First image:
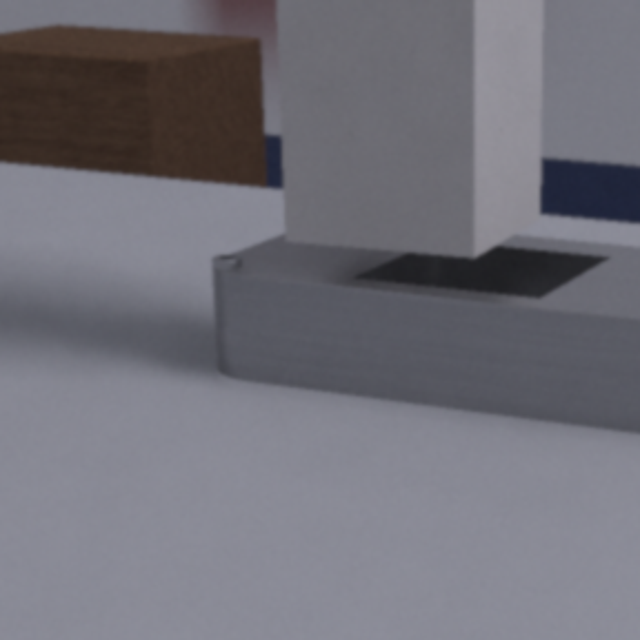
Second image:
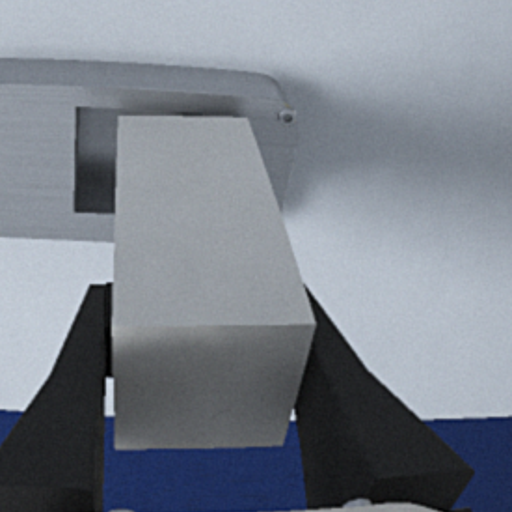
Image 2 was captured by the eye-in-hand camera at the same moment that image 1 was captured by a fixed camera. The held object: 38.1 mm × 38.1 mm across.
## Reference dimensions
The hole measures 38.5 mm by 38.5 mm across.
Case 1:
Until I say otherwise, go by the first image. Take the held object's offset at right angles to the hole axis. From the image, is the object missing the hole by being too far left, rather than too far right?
Yes
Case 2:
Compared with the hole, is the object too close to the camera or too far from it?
Too far
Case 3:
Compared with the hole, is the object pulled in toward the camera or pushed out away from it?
Pushed out
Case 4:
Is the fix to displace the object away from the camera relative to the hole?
No
